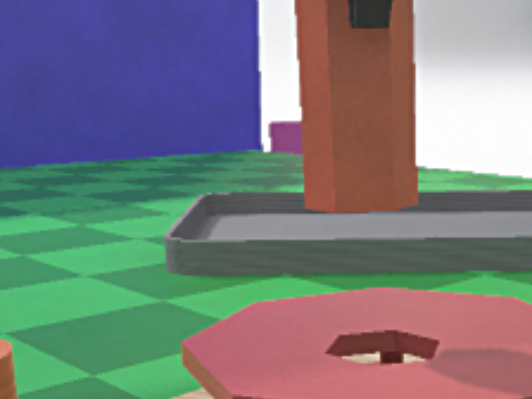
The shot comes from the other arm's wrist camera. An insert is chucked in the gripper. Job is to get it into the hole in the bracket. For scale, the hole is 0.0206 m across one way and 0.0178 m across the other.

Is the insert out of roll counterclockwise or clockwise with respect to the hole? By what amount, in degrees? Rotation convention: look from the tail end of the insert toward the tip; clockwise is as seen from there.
15° clockwise
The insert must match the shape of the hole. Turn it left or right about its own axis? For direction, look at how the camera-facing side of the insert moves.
Right
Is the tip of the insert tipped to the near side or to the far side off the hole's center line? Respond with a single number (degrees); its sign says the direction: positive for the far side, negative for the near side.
-2
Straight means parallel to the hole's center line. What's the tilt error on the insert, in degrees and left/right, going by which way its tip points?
2° right
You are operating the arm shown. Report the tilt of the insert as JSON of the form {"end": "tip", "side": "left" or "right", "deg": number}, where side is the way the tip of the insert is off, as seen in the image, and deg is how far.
{"end": "tip", "side": "right", "deg": 2}
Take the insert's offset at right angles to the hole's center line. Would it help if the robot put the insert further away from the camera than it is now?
No
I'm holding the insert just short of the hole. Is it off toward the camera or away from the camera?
It's off away from the camera.
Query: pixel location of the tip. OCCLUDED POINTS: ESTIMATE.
(362,206)
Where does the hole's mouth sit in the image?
(383,346)
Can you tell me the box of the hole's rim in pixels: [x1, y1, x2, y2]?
[326, 330, 439, 365]
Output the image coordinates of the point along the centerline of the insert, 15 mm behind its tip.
(358,113)
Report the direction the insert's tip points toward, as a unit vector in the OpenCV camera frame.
[0.03, 0.97, 0.22]
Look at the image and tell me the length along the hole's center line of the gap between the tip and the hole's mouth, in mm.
23.2
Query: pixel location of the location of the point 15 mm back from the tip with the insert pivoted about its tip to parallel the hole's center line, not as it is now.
(361,113)
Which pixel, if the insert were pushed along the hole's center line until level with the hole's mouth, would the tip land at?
(362,340)
